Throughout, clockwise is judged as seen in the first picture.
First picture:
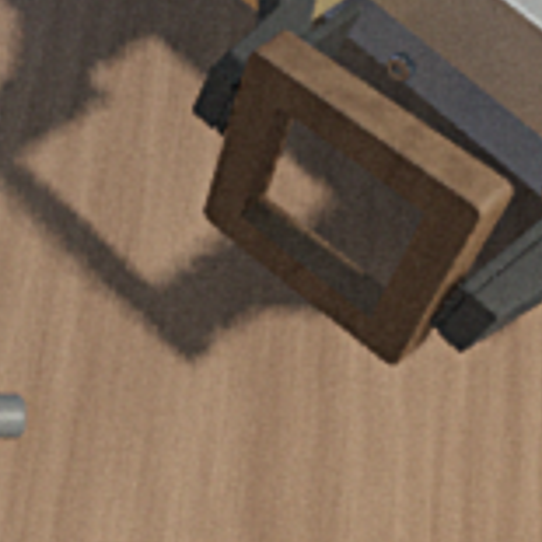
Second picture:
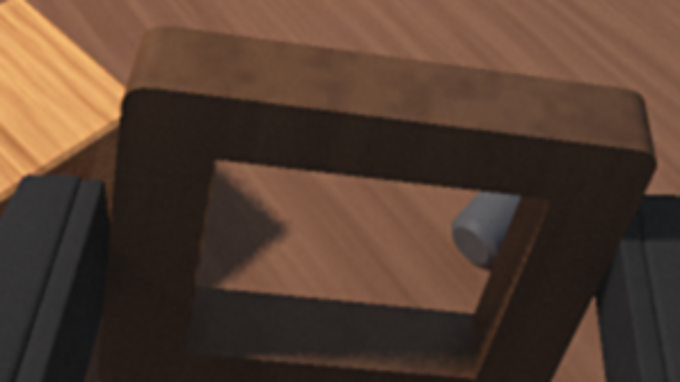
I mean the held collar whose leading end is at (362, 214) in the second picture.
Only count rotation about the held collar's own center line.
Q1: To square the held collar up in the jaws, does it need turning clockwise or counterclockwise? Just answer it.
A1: clockwise

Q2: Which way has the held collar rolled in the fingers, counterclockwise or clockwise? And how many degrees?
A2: counterclockwise, 7.6°
